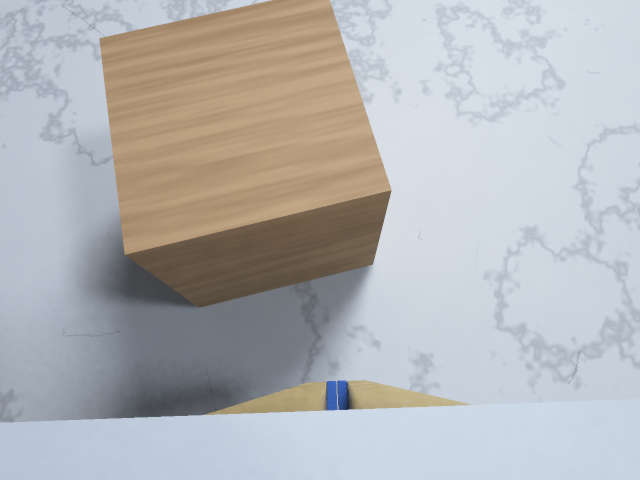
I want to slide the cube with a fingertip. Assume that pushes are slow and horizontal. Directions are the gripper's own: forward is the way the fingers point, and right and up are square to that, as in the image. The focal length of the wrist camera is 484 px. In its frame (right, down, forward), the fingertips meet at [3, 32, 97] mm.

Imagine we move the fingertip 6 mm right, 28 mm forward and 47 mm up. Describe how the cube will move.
It slides, and turns counterclockwise by about 20° (seen from above).

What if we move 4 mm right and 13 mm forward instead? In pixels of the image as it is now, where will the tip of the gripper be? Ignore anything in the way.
[354, 366]

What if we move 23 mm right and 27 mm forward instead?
[426, 339]

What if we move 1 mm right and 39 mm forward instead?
[337, 325]
